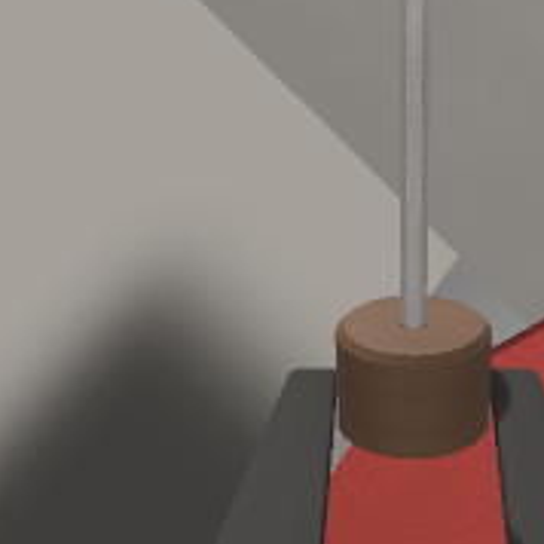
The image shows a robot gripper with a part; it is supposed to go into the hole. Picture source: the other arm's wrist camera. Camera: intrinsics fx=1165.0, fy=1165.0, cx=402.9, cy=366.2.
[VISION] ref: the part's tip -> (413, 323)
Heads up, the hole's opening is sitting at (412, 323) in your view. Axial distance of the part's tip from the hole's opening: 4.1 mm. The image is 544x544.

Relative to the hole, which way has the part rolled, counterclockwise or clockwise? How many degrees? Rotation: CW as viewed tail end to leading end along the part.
Hard to tell from this view: somewhere between 46.0° clockwise and 7.0° counterclockwise. A closer look or another angle would help.
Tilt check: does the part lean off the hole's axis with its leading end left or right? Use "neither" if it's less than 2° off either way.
neither
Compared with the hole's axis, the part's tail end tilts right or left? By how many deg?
0.0°
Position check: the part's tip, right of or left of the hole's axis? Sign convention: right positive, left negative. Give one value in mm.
0.1
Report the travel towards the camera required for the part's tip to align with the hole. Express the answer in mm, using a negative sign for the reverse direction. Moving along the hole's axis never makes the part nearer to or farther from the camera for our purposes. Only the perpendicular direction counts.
-8.9
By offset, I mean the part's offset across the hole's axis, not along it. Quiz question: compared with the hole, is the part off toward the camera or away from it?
Toward it
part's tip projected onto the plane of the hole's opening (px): (413, 350)
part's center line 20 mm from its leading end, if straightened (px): (414, 183)
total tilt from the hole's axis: 0.1°
